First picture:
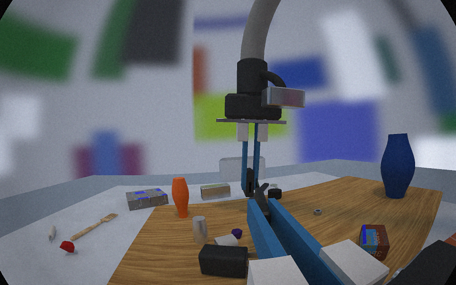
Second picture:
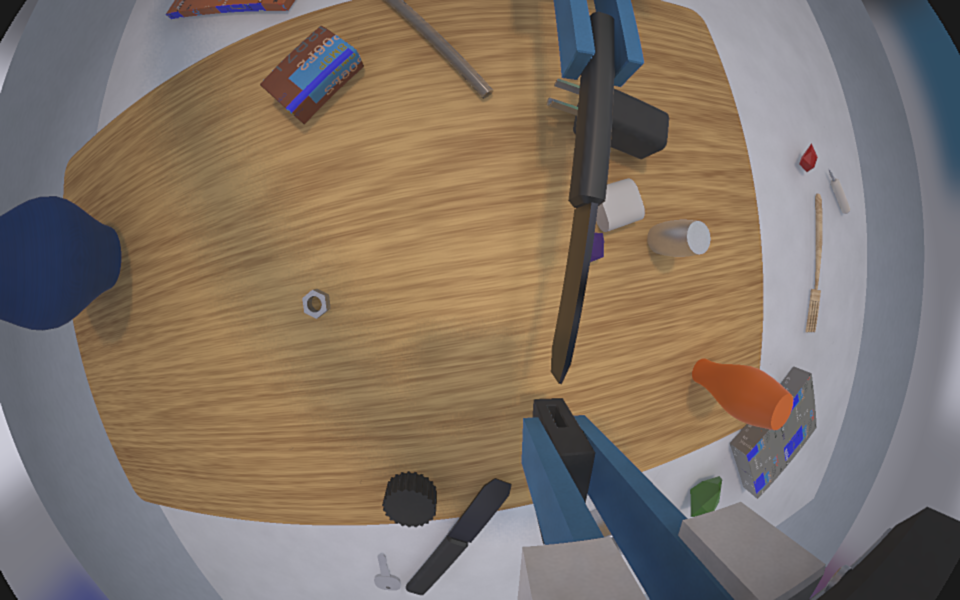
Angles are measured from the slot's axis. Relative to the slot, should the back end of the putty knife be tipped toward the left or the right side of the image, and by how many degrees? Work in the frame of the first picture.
Toward the right side, 8 degrees
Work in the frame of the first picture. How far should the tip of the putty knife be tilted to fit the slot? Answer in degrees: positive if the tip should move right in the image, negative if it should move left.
-8°
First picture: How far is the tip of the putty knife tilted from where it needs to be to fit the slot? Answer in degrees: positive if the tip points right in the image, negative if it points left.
+8°
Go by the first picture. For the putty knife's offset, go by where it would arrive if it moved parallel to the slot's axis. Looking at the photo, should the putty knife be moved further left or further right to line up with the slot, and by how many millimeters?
Further left, 5 mm
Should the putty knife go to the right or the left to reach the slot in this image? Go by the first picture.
The left
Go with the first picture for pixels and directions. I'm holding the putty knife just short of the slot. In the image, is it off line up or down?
up
